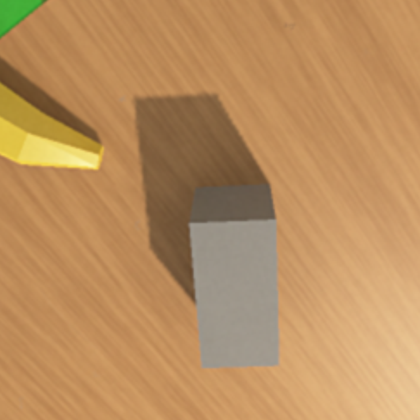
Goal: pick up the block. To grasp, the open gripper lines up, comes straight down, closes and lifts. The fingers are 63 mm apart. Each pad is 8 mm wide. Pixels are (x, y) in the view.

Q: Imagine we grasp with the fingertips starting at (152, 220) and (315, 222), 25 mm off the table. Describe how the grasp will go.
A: It's held firmly, and lifts cleanly.
